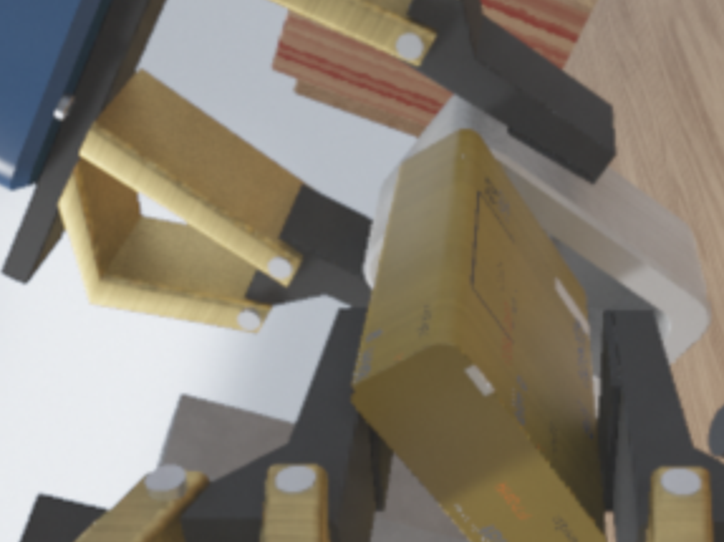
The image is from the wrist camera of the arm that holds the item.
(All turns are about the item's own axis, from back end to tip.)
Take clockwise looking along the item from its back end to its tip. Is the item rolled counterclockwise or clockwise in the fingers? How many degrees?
32 degrees counterclockwise
